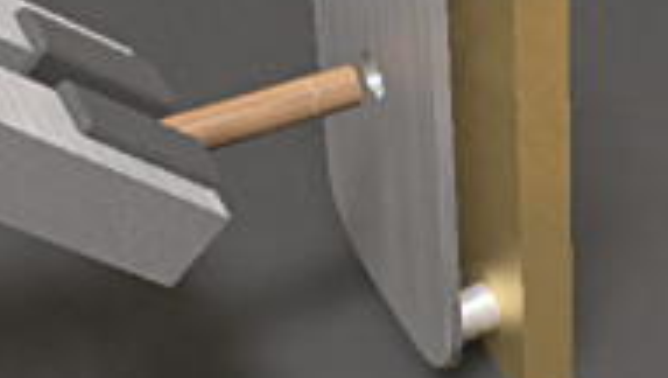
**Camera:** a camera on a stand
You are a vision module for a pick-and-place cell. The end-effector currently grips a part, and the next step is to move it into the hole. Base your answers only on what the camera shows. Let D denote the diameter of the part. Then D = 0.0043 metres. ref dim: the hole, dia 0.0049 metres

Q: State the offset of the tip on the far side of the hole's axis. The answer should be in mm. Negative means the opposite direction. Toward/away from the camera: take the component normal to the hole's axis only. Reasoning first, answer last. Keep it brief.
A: Tip at [352, 85], hole at [372, 73]
Gap along the axis ≈ 2.2 mm
Pushed straight in, it lands at [372, 77]
Its miss has a component of 0.7 px away from the camera
Scale that way ≈ 2.76 px/mm
Offset = 0.7 / 2.76 = 0.3 mm
So: 0.3
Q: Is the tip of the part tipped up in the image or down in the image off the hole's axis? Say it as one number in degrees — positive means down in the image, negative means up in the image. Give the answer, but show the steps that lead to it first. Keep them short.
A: Tip at [352, 85]
10 mm back along its center line: [261, 112]
If it were straight, that would be at [262, 119]
The difference has a component of 6.9 px up in the image
At about 10.13 px/mm, that's 6.9 / 10.13 = 0.7 mm
Its rear end leans asin(0.7 / 10) = 4° that way, so its tip points down in the image
So: 4
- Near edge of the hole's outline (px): [378, 71]
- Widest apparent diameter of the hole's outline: 48 px
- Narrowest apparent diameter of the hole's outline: 13 px
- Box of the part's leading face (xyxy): [344, 64, 361, 106]
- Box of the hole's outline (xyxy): [361, 50, 382, 96]
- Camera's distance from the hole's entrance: 26.9 cm
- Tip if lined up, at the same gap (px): [352, 81]
